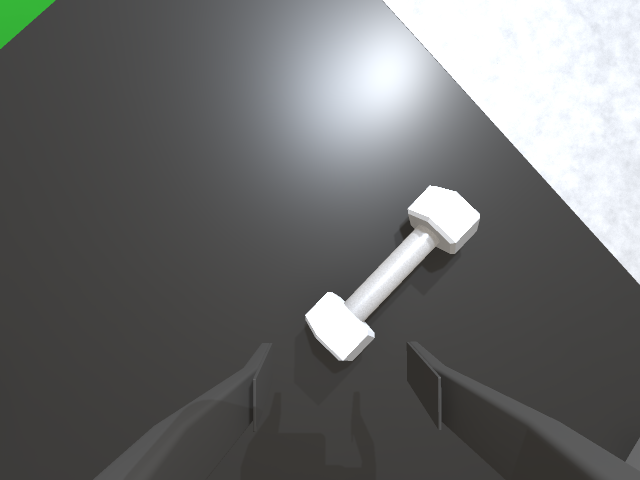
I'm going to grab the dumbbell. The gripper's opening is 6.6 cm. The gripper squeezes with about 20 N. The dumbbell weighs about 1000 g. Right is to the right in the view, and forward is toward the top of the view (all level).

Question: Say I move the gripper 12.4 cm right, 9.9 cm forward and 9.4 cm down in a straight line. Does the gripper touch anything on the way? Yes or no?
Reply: No
